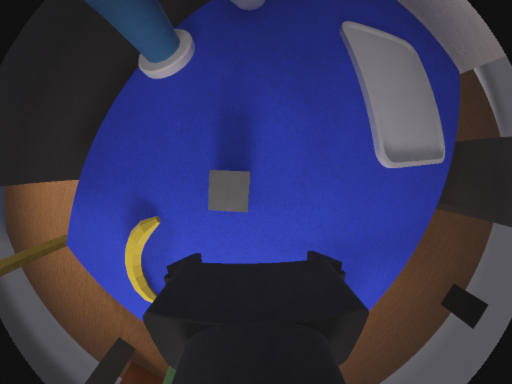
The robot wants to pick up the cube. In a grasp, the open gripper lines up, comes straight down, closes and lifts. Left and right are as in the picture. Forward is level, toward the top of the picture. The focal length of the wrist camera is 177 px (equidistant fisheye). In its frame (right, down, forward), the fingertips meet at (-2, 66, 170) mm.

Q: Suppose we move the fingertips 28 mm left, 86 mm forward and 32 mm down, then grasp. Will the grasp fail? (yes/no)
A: no
